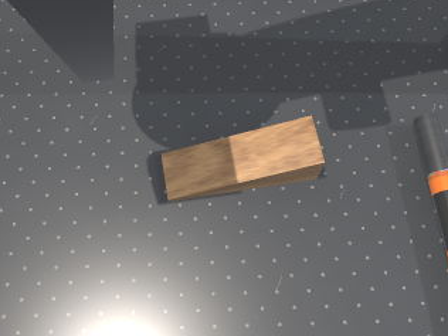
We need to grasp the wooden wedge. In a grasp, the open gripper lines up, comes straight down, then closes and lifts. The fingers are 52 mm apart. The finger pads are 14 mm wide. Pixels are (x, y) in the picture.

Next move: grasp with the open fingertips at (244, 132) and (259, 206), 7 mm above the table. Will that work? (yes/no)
yes
